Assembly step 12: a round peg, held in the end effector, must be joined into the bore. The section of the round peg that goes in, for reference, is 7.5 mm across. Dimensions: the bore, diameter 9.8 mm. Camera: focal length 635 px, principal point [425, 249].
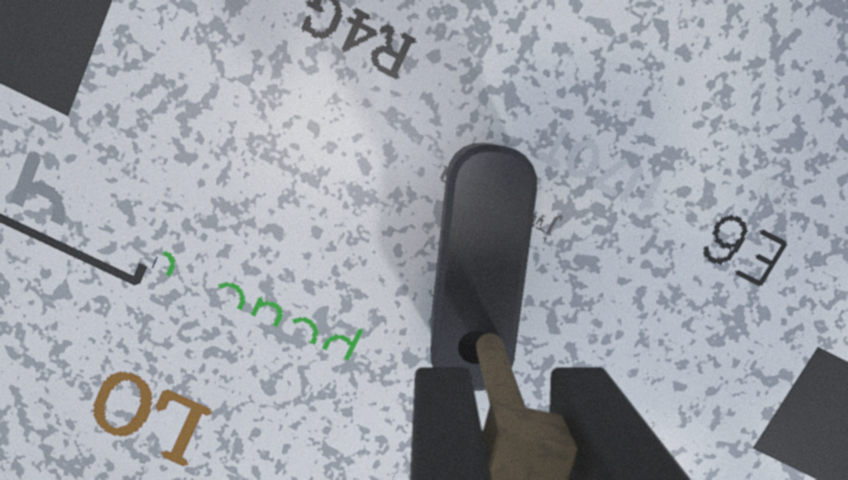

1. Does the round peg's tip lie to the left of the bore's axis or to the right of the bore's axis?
Right

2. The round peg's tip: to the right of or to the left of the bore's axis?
Right
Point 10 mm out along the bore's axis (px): [477, 360]
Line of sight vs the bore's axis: 20°
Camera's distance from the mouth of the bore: 18.2 cm
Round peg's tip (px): [489, 346]
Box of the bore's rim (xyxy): [457, 331, 492, 364]
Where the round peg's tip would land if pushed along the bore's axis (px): [488, 343]
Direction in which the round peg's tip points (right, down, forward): [0.00, -0.18, 0.98]
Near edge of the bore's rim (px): [471, 331]
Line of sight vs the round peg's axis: 20°

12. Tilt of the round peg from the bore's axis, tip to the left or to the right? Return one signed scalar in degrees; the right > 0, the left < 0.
-1
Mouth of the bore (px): [475, 347]
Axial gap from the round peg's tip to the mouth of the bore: 2.2 mm
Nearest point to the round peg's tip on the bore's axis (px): [475, 350]

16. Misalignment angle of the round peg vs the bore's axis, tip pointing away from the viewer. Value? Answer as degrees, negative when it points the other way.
0
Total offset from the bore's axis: 4.0 mm
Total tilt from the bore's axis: 1°
